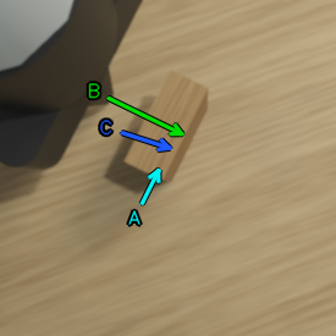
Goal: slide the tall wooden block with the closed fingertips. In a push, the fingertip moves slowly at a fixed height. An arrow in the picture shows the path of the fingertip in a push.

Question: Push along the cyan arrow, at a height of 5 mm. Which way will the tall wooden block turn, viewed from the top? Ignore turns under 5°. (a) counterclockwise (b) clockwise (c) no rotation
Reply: c
